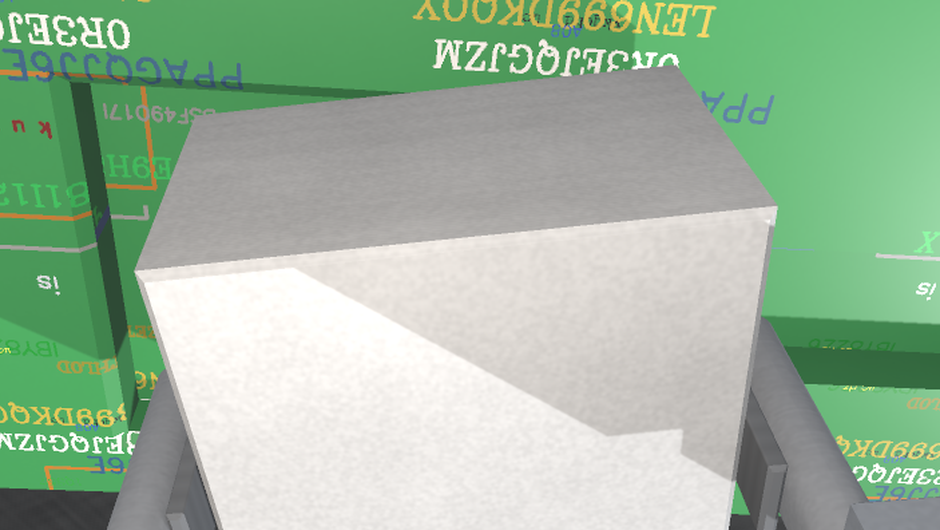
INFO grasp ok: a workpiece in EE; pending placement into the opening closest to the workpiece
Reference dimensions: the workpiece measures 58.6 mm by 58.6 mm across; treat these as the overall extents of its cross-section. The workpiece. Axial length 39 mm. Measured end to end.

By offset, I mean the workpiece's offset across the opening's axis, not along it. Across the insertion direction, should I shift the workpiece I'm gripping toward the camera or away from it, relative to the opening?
I should shift it away from the camera.

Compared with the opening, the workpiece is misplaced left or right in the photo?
Right

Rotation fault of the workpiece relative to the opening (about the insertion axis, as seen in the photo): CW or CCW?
CCW

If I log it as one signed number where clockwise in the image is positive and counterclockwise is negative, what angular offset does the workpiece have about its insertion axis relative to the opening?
-9°

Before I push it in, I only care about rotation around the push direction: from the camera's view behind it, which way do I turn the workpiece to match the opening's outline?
Clockwise
